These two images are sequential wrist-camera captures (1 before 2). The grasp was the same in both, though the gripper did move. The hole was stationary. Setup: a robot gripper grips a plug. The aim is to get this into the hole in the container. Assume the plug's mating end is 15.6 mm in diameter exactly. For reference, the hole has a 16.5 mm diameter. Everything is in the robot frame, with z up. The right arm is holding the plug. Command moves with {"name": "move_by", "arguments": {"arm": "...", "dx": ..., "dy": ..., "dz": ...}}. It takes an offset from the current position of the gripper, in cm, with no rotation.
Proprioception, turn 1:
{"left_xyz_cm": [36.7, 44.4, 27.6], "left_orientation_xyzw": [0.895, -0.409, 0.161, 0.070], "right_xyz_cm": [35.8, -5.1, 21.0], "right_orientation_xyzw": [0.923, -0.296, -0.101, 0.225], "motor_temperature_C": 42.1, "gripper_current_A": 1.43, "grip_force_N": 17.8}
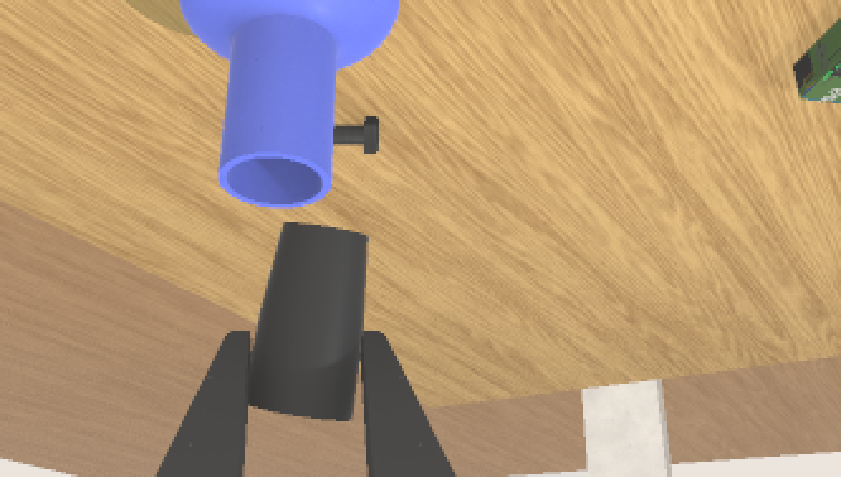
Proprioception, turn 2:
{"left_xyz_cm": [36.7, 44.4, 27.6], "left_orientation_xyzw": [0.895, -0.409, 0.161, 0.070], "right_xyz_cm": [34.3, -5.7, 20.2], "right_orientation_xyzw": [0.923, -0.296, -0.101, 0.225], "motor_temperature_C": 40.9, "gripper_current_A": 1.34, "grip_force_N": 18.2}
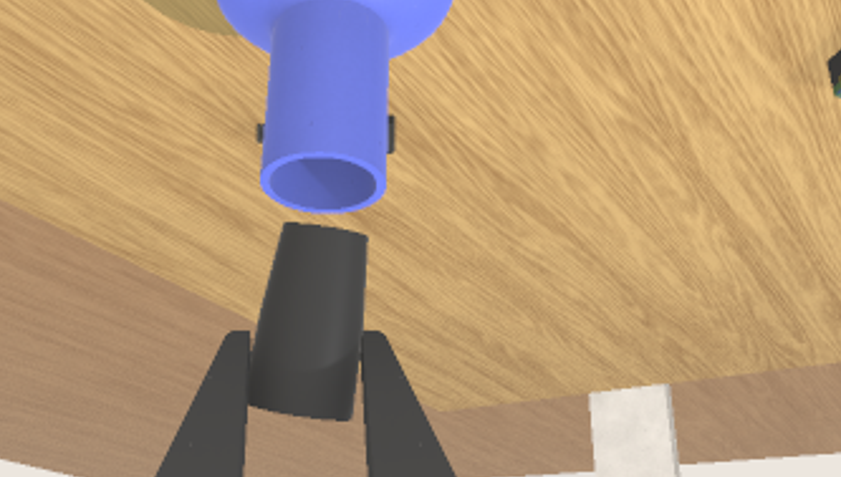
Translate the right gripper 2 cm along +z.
{"name": "move_by", "arguments": {"arm": "right", "dx": 0.0, "dy": 0.0, "dz": 2.0}}
